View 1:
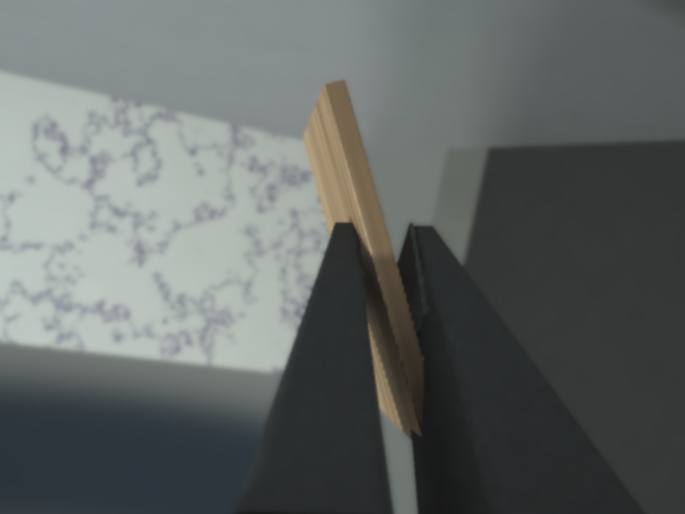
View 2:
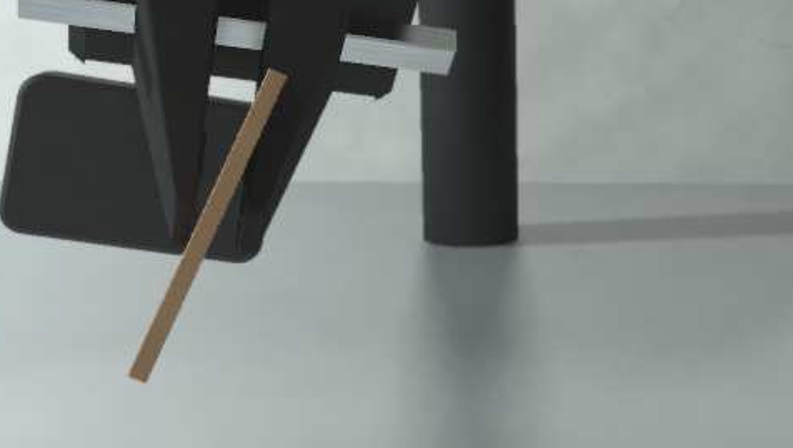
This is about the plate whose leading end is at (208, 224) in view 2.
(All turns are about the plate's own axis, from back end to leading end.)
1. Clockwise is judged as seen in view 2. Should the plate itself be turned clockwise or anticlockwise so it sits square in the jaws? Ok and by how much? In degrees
17.1° anticlockwise
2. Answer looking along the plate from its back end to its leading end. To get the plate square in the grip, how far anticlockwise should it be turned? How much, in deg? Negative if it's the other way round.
-17.1
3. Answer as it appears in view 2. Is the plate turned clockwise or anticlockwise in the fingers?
Clockwise
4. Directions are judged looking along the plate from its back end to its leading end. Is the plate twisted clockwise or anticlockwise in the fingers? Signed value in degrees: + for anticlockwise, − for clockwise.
17.1
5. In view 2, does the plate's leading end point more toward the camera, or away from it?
Toward
